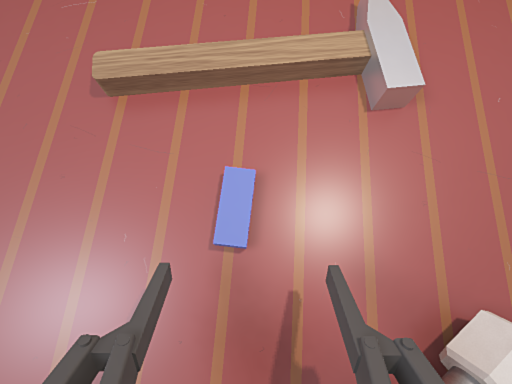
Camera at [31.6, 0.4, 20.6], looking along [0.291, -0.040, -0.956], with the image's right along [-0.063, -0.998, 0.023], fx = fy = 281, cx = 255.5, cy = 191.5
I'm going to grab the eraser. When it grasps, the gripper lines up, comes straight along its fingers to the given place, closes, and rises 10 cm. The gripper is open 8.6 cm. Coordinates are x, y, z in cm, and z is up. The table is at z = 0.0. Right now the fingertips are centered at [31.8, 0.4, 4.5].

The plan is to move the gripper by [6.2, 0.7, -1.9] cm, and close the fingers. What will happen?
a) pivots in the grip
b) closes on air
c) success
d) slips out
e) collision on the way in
b

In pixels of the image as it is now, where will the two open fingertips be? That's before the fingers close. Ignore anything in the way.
[169, 177] and [296, 180]
